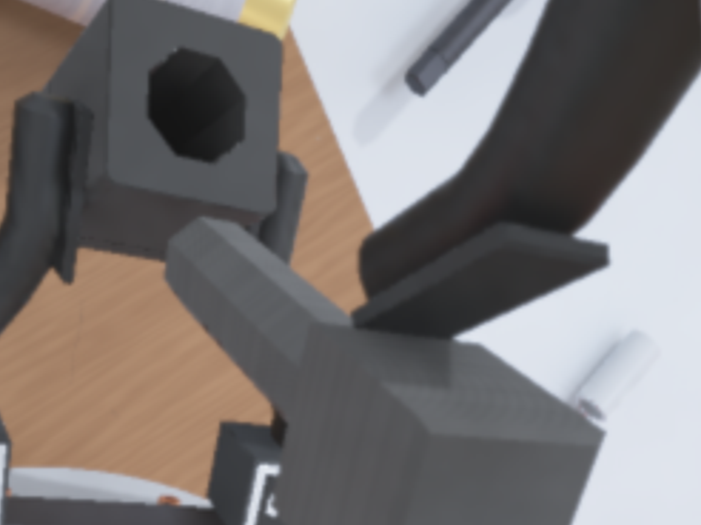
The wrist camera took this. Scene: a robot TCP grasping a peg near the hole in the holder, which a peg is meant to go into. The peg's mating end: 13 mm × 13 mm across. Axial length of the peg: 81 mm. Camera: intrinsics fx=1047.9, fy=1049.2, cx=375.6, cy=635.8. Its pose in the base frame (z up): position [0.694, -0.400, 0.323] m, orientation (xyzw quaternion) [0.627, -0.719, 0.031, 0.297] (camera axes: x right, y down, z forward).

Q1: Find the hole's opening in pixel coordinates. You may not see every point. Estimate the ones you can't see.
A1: [197, 106]
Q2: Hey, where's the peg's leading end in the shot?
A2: [209, 266]
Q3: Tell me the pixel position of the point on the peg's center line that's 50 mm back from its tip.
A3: [348, 398]
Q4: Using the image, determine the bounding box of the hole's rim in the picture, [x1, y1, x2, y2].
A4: [146, 48, 246, 163]
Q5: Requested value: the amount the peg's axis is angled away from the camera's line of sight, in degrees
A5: 23°
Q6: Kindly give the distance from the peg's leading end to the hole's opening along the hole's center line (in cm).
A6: 0.57 cm
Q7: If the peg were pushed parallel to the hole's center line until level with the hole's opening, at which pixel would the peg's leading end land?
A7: [196, 272]
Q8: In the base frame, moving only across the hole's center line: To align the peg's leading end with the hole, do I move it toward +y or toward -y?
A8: -y
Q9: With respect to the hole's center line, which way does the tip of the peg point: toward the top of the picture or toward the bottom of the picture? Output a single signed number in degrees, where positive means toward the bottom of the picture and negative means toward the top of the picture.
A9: -25
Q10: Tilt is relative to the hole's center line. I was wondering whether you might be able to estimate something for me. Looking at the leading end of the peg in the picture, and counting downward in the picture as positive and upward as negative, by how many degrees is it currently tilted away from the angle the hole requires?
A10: -25°
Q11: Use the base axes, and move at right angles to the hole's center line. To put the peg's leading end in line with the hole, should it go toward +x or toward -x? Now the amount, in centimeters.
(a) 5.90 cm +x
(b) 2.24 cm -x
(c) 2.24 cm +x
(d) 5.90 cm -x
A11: c
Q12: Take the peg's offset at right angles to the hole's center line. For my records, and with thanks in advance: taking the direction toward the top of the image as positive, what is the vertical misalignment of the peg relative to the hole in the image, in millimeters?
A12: -23.1 mm
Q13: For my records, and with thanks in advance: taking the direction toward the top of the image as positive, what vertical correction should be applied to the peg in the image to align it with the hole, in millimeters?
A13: +23.1 mm
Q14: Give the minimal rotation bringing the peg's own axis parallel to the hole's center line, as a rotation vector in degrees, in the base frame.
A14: [5, 24, 0]
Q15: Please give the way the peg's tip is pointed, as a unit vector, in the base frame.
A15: [0.24, -0.05, -0.97]
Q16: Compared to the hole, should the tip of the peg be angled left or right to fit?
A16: Left.
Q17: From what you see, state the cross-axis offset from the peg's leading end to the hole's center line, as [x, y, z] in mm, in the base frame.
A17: [22.4, -4.1, -4.3]
